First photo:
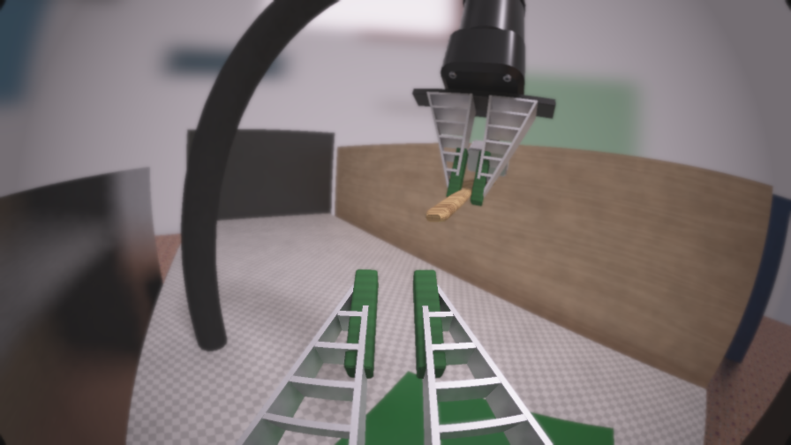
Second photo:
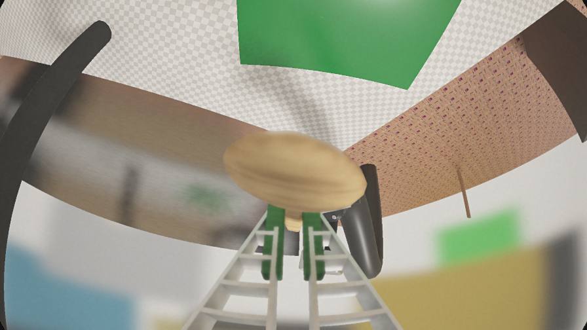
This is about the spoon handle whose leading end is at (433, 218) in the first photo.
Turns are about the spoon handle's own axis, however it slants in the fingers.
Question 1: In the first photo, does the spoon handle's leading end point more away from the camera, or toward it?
toward
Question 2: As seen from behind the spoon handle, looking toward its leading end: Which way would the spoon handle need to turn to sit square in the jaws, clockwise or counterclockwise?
counterclockwise
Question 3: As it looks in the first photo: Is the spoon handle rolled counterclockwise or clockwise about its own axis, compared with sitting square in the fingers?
counterclockwise
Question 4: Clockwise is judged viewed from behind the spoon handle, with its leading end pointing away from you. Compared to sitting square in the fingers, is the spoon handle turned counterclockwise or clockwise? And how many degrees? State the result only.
clockwise, 11°
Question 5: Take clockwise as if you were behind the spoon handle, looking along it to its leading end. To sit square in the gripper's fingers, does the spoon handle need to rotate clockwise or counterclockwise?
counterclockwise
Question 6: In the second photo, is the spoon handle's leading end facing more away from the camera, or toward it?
away
